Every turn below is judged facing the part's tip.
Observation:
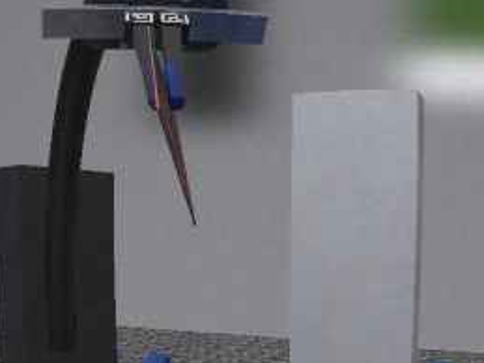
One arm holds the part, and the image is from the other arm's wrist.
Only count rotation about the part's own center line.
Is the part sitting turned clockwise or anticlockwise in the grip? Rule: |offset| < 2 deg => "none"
Anticlockwise
